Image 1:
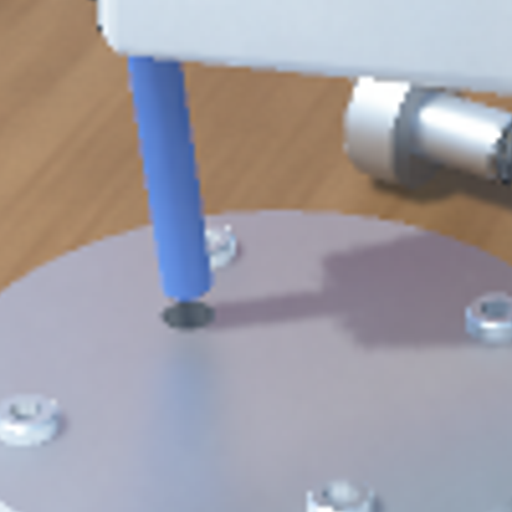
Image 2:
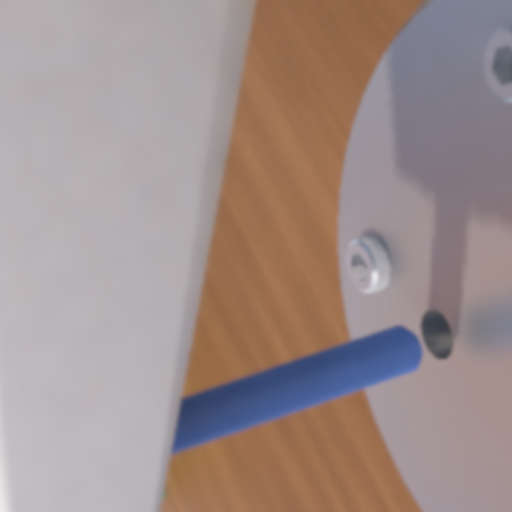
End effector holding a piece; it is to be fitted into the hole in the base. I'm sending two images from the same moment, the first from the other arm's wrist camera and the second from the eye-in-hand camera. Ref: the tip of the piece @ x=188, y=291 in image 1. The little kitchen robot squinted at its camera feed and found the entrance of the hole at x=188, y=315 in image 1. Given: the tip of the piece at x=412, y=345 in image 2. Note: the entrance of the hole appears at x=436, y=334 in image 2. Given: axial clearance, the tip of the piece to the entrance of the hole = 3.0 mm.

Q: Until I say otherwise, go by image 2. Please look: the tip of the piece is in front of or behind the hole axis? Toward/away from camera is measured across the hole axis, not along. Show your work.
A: Image 2: tip at x=412, y=345, hole at x=436, y=334
Image 1: tip at x=188, y=291, hole at x=188, y=315
Let g be the gap along the axis, d the offset away from image 2's camera, and s the offset downward in image 2
s ≈ 0.4 mm
In image 2 it looks 2.2 mm out along the axis: 0.85 g + 0.52 d = 2.2
In image 1 it looks 0.1 mm across the axis (right is positive): -0.66 d - 0.75 s = 0.1
Solving: g = 3.0 mm, d = -0.6 mm
Final answer: in front
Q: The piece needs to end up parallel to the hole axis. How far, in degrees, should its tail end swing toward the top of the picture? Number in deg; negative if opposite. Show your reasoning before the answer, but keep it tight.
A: Tip at x=412, y=345
20 mm back along its center line: x=209, y=415
If it were straight, that would be at x=208, y=400
The difference has a component of 14.9 px toward the bottom of the picture
At about 11.25 px/mm, that's 14.9 / 11.25 = 1.3 mm
Its tail end leans asin(1.3 / 20) = 4° that way, so its tip points toward the top of the picture
Final answer: 4
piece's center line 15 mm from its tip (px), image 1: x=167, y=146
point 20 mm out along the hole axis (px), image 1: x=178, y=119
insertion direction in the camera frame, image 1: [-0.04, 0.85, 0.52]
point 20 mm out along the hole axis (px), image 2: x=235, y=387
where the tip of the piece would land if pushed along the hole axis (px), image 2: x=441, y=338
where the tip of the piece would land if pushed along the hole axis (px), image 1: x=189, y=320
